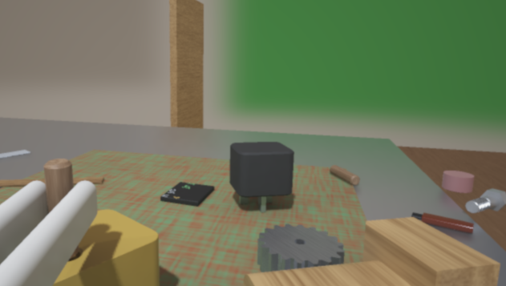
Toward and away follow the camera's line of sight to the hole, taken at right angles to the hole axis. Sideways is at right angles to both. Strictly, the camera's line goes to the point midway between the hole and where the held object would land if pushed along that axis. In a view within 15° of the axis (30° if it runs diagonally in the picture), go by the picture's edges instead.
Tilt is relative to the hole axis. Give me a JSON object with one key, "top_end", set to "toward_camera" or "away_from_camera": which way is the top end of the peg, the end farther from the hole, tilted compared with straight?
{"top_end": "toward_camera"}
